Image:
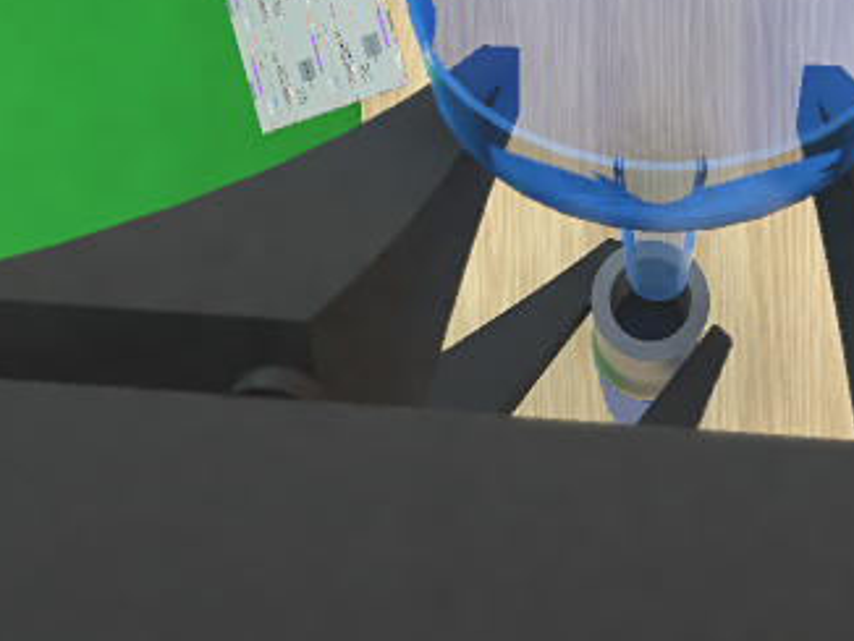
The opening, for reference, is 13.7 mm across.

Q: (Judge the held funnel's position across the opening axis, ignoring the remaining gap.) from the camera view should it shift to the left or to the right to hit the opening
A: to the left
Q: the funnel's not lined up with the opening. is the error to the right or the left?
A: to the right
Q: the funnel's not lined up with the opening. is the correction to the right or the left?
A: to the left
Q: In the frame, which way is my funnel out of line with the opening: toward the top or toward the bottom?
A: top
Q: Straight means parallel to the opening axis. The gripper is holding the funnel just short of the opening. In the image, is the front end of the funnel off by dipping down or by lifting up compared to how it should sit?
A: down
